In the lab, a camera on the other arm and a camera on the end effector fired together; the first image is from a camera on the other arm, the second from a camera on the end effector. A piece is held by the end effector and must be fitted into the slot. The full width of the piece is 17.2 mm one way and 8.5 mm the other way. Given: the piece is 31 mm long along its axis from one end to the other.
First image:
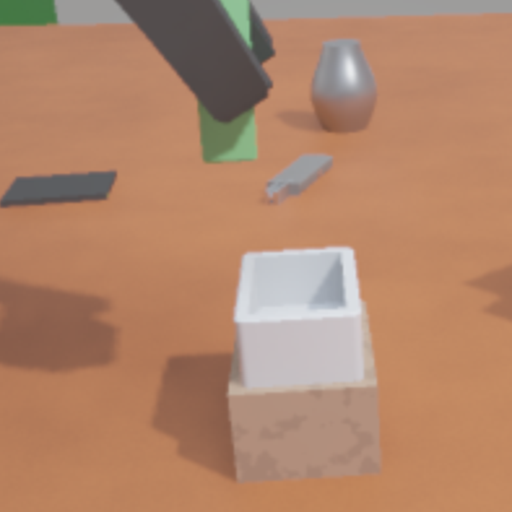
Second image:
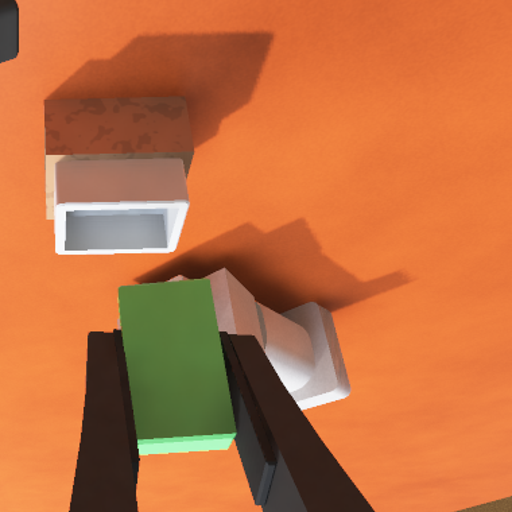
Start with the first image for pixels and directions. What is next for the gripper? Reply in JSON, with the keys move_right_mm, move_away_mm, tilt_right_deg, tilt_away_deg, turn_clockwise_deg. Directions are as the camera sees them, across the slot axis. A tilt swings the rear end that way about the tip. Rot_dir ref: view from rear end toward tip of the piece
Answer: {"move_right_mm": 9.6, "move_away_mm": -6.3, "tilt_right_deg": -1, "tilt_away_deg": -1, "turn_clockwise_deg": 6}

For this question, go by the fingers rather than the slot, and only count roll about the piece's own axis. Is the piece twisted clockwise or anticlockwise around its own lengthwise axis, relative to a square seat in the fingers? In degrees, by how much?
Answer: anticlockwise, 6°
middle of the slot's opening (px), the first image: x=297, y=280
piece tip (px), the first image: x=227, y=149
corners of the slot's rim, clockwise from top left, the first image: x=253, y=256, x=341, y=251, x=347, y=308, x=247, y=314
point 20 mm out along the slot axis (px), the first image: x=288, y=165
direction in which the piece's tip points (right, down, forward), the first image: [0.02, 0.91, 0.41]
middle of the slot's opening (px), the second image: x=119, y=230
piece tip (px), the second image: x=161, y=290
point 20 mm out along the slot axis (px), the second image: x=126, y=308
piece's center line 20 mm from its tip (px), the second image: x=175, y=387
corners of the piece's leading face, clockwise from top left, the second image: x=120, y=285, x=205, y=278, x=201, y=295, x=121, y=303
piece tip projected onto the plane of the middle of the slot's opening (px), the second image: x=150, y=202
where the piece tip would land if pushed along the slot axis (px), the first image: x=239, y=271
